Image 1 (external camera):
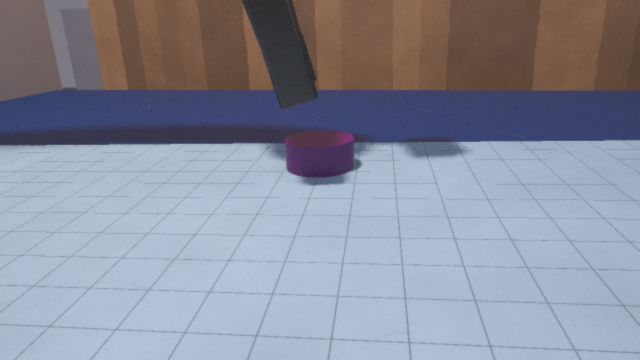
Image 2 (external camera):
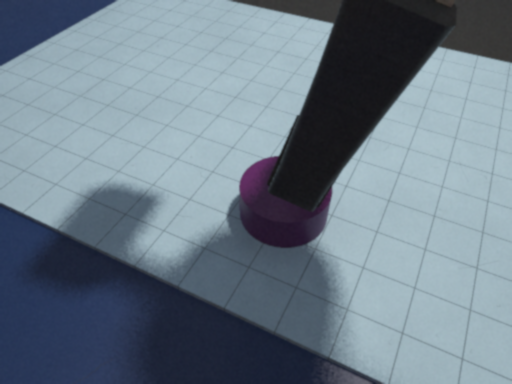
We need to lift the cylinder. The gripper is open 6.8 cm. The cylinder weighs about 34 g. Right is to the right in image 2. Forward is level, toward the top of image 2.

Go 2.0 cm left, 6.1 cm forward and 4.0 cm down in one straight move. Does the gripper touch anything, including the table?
Yes
